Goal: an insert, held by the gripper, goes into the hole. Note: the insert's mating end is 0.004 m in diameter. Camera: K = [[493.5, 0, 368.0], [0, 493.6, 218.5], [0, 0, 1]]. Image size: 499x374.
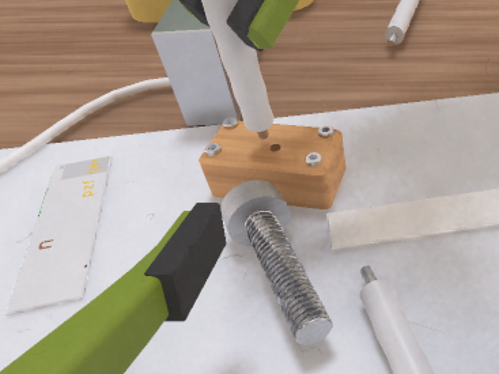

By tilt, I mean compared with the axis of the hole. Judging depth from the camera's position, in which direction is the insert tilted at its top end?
Toward the camera's position
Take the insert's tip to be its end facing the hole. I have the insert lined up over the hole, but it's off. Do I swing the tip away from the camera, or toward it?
Toward the camera.
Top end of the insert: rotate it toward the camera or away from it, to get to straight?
Away
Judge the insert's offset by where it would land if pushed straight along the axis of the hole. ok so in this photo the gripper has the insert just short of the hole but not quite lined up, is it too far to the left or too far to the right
too far to the left
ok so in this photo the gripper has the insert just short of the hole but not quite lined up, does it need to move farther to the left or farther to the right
farther to the right
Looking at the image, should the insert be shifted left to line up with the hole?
No
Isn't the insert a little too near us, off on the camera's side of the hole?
No
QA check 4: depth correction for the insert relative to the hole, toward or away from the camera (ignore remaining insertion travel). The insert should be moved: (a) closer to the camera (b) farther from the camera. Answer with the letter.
a
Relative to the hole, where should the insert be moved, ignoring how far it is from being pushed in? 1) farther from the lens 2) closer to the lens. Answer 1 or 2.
2
